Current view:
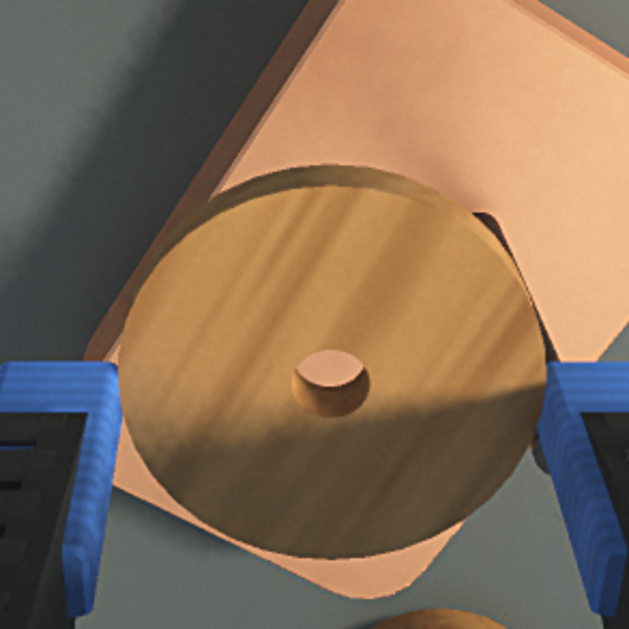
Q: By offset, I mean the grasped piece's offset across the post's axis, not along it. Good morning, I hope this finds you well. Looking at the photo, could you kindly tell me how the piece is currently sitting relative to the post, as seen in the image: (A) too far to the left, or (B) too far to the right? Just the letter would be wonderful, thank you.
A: A
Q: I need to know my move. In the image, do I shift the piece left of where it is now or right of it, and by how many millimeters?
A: Right of it, 19 mm
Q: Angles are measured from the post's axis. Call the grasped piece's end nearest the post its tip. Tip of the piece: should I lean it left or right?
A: Left.
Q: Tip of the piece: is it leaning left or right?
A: Right.
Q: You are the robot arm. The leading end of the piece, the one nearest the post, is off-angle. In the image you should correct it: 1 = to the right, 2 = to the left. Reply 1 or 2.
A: 2
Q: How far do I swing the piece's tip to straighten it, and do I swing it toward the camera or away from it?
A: 2°, toward the camera
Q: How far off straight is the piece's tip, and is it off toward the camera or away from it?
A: 2°, away from the camera
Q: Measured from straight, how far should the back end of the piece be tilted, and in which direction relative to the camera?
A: 2°, away from the camera
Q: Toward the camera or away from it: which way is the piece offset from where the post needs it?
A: Toward
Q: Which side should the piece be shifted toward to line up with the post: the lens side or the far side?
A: the far side
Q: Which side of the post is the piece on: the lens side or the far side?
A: the lens side
